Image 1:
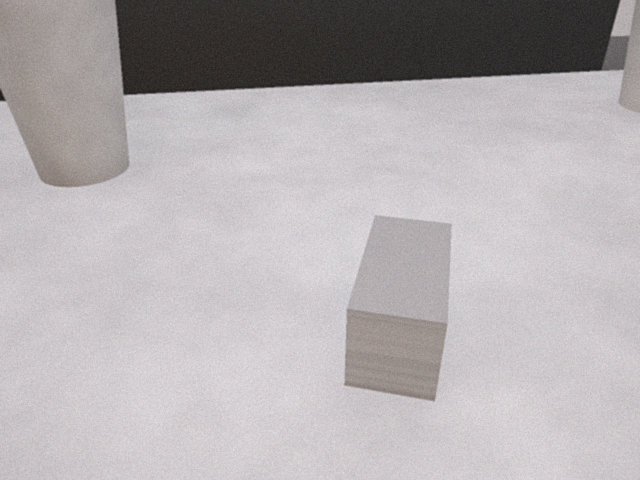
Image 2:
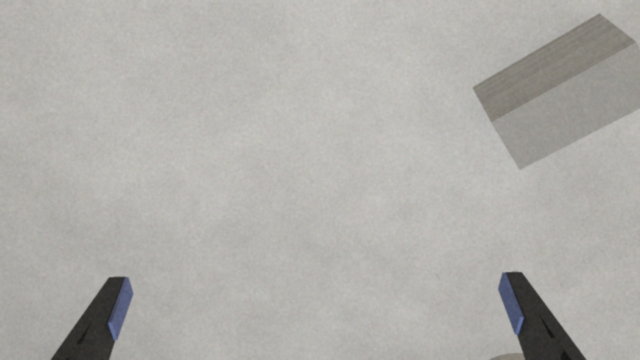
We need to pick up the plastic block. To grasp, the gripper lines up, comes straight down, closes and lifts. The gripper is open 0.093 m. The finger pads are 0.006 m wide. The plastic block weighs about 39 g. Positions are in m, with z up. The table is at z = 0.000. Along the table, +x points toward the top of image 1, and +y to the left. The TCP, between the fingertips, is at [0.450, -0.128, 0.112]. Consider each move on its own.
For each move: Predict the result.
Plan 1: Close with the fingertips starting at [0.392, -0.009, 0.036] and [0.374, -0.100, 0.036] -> The fingers miss it, and close on air.
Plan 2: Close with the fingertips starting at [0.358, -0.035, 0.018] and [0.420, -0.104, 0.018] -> It's held firmly, and lifts cleanly.
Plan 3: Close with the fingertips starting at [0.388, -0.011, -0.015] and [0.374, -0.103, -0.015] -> A finger hits the table on the way in.
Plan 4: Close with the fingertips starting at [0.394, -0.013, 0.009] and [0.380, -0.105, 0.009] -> It's held firmly, and lifts cleanly.
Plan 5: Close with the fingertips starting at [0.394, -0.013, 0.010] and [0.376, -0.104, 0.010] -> It's held firmly, and lifts cleanly.
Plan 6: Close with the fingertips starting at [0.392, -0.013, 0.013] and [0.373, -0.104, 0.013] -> It's held firmly, and lifts cleanly.
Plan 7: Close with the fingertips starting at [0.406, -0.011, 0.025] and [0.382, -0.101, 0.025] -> It's held firmly, and lifts cleanly.
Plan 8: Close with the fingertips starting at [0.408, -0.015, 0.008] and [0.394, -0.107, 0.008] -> It's held firmly, and lifts cleanly.
